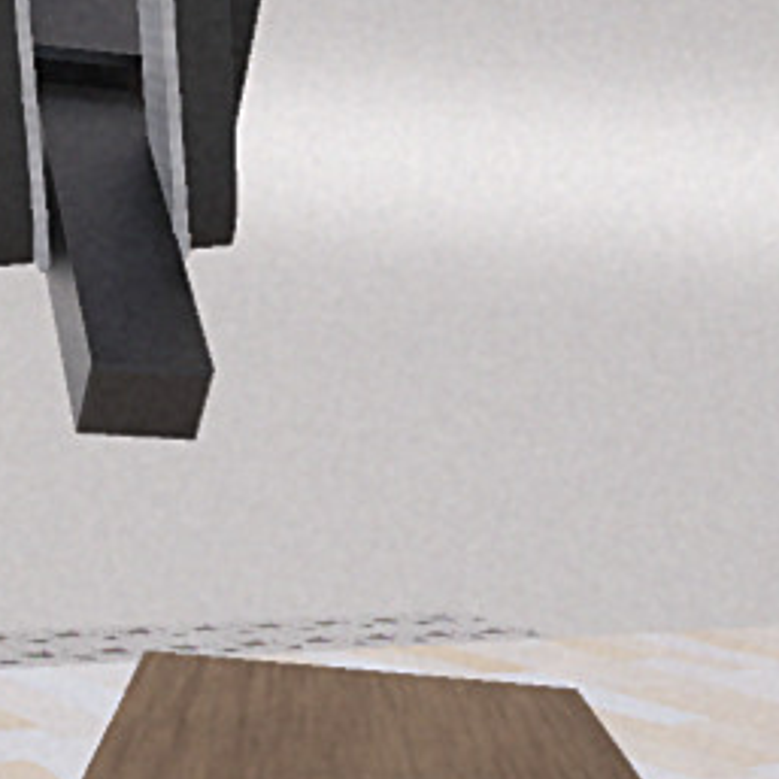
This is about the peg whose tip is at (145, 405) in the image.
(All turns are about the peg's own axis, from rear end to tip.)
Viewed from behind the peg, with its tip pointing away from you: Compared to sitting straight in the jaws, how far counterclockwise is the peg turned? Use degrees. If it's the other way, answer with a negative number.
12

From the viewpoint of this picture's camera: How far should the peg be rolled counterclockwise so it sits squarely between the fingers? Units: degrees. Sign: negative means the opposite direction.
12

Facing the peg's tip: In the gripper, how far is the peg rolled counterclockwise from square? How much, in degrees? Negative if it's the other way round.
-12

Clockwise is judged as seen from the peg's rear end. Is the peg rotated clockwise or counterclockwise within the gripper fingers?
Counterclockwise
